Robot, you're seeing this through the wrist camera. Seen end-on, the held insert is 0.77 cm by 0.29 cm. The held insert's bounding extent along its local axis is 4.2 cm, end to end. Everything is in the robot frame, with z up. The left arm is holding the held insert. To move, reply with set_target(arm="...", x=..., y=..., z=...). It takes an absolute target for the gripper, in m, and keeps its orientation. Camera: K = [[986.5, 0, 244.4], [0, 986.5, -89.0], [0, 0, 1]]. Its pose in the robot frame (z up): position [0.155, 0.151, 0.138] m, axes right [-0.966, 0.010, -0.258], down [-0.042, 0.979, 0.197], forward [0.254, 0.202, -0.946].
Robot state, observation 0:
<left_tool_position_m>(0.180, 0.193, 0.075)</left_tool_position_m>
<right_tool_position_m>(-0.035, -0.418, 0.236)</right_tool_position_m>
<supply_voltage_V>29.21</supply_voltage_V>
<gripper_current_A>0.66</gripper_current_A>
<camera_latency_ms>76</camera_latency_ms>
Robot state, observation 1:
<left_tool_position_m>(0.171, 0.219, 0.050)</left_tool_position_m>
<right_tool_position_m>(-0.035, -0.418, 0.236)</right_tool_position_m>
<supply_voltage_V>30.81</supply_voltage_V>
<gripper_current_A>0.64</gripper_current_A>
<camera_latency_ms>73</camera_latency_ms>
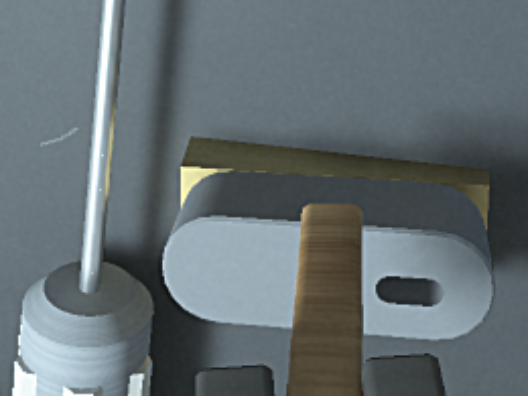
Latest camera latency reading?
73 ms
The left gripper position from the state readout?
(0.171, 0.219, 0.050)
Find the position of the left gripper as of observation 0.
(0.180, 0.193, 0.075)
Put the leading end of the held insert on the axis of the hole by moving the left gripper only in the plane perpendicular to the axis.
set_target(arm="left", x=0.161, y=0.231, z=0.049)
